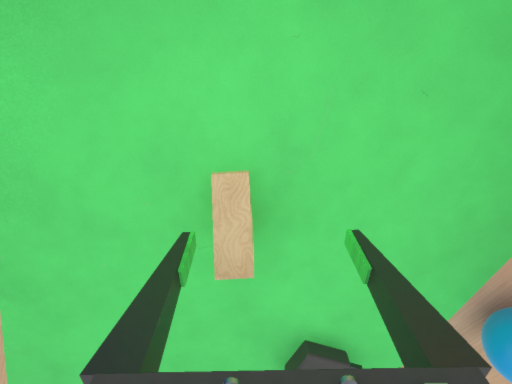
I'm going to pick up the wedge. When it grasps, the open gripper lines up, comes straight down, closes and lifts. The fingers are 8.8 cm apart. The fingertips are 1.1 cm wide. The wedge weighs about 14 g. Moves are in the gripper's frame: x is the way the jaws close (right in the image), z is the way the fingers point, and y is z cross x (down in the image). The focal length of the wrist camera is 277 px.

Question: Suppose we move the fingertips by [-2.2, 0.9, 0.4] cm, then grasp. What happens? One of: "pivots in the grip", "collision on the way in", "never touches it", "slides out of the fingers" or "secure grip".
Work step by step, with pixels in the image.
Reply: Open fingertips: [162, 246] and [304, 244]
Their height above the table: 1.9 cm
Way in: clear.
The fingers overlap it by 2.0 cm from their tips.
Width at the pads: 2.2 cm
Once gripped, the pads press on it head-on.
Weight: about 14 g
Center of mass: [234, 227], 1.0 cm horizontally from the middle of where it's gripped
The pads can hold that.
Answer: secure grip
